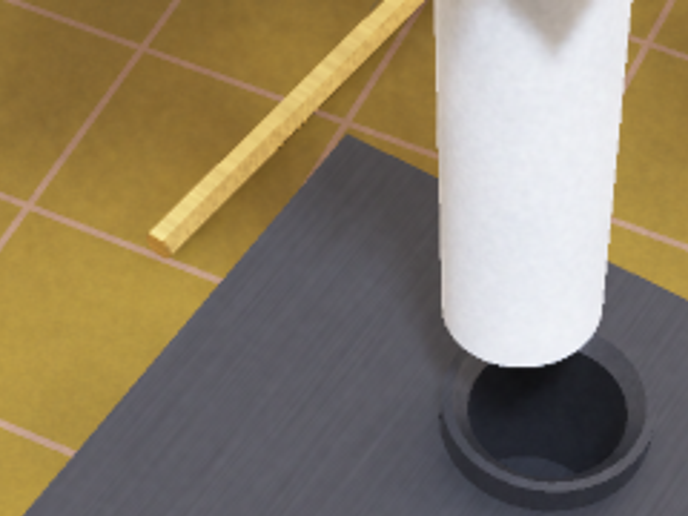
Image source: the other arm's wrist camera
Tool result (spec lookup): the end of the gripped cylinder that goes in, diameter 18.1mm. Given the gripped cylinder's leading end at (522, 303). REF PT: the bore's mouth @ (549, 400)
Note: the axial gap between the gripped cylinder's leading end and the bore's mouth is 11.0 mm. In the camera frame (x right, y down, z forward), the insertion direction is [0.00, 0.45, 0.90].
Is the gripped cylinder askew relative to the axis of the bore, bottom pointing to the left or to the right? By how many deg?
right, 4.3°
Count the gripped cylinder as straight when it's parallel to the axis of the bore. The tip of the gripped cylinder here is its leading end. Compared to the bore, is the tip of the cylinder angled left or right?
Right.
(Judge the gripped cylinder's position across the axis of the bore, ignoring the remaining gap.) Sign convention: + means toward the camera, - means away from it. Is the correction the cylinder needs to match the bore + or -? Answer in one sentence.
The correction is +.
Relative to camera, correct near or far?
Near
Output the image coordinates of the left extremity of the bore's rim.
(469, 388)
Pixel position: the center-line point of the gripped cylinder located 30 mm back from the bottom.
(528, 103)
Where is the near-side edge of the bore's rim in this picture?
(538, 466)
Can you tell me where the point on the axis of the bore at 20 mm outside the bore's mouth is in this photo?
(569, 290)
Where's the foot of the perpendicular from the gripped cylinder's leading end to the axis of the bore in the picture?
(559, 342)
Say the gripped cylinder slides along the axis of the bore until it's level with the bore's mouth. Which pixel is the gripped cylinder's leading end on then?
(513, 362)
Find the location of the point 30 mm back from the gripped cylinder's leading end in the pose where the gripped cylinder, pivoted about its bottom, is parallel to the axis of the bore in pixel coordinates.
(551, 109)
